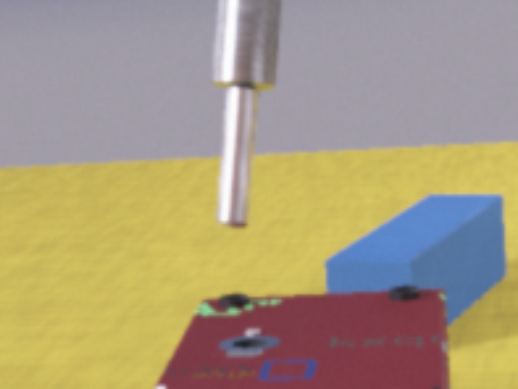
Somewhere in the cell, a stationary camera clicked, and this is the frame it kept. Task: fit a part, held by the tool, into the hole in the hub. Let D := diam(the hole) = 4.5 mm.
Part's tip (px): [232, 227]
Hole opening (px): [249, 343]
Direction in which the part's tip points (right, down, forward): [-0.08, 1.00, -0.04]
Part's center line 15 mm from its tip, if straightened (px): [223, 109]
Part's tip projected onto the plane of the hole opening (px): [240, 344]
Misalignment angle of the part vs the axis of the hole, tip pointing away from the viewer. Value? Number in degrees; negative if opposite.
-14
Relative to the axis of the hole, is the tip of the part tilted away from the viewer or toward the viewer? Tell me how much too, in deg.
Toward, 14 degrees
